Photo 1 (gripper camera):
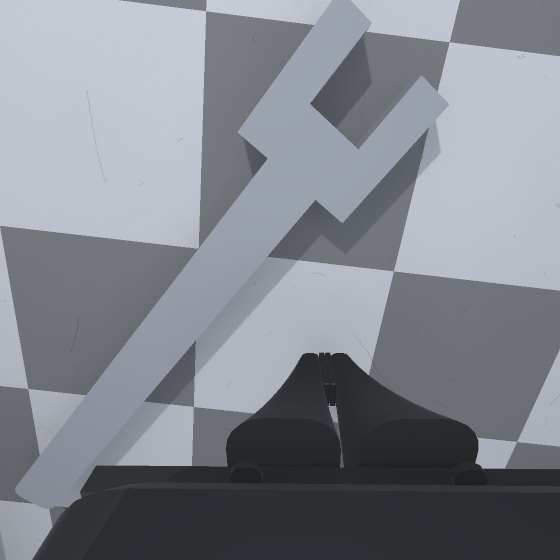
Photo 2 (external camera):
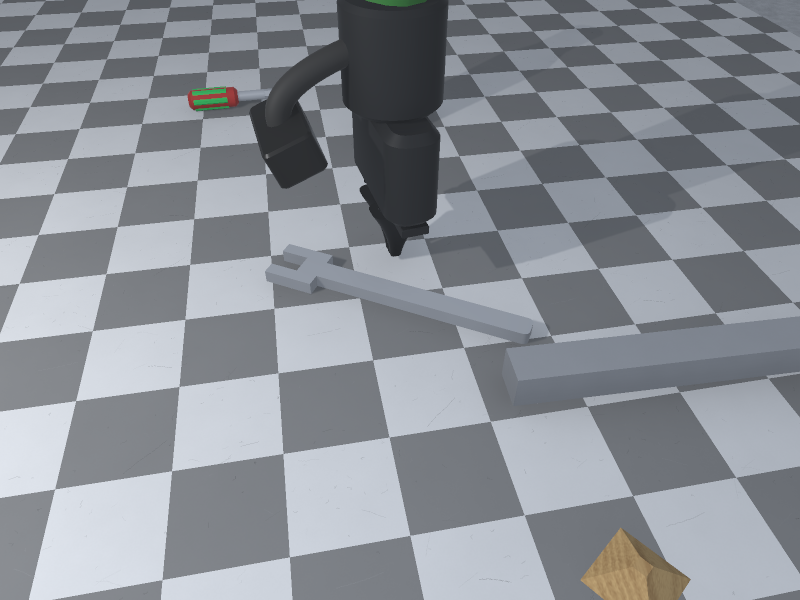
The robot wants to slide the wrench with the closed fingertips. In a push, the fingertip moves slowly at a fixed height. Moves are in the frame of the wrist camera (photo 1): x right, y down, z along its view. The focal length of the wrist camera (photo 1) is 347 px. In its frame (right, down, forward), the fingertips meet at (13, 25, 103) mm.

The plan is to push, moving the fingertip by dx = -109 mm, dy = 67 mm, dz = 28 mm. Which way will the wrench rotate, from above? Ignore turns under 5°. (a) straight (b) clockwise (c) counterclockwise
a
